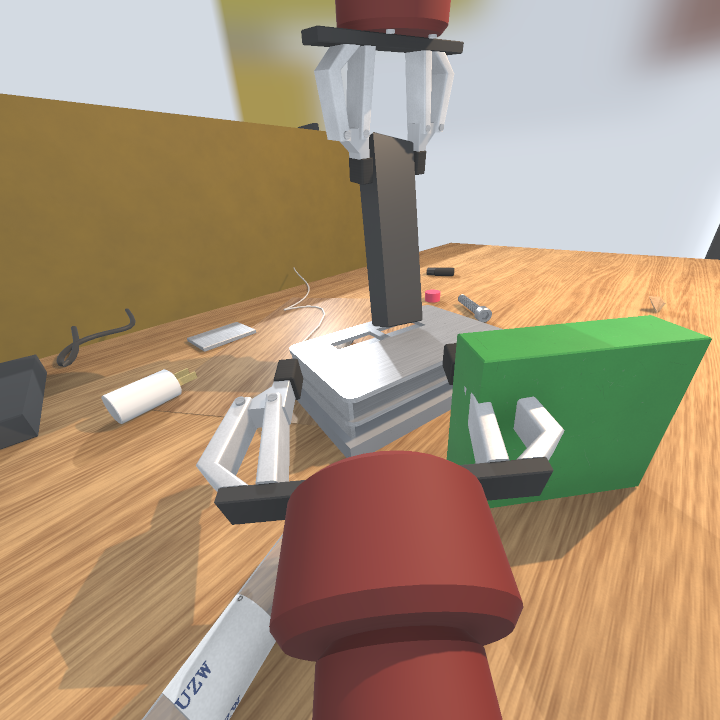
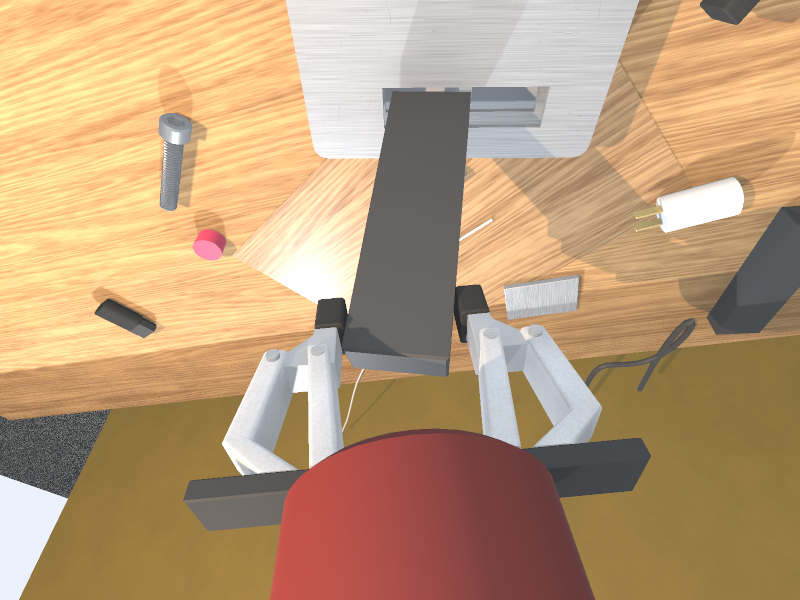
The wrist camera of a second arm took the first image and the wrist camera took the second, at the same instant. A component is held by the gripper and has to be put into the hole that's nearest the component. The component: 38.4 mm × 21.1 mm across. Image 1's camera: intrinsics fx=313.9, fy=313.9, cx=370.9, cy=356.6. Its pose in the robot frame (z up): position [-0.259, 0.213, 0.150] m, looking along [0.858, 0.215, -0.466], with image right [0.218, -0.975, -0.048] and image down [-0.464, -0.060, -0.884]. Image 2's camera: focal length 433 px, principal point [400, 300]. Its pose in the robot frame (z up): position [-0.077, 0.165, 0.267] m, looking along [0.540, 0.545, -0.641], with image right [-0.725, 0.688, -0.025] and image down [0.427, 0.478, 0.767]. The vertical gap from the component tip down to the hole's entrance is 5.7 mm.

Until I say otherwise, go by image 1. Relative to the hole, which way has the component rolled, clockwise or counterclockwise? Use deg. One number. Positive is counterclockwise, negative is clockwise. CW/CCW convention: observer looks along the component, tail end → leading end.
3
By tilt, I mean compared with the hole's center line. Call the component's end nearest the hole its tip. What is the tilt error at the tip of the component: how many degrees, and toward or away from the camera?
14° toward the camera
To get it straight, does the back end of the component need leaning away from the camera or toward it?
Toward the camera
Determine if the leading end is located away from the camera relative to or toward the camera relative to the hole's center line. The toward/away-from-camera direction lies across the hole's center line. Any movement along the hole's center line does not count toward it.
Toward
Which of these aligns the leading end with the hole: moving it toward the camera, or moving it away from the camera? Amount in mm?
Away, 6.0 mm
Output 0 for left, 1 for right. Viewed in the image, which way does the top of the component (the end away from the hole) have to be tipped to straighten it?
1
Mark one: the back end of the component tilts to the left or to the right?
left
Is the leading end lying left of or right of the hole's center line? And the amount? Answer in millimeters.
Left, 2.8 mm
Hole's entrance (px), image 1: [401, 327]
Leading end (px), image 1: [397, 323]
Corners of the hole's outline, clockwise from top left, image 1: [375, 329], [409, 318], [426, 324], [391, 336]
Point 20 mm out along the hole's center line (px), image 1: [401, 305]
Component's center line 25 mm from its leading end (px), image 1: [395, 293]
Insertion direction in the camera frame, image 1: [0.05, 0.88, 0.47]
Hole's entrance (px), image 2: [420, 108]
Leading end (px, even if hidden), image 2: [431, 108]
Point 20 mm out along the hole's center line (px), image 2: [420, 128]
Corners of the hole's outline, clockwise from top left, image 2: [382, 88], [459, 87], [455, 127], [384, 128]
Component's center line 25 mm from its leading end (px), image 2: [427, 144]
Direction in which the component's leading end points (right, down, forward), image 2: [0.13, -0.89, 0.44]
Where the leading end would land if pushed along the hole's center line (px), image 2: [431, 103]
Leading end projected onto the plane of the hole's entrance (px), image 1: [397, 329]
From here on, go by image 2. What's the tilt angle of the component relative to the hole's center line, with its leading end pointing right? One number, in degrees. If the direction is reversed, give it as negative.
7
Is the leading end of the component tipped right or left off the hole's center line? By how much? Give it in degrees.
Right, 7°
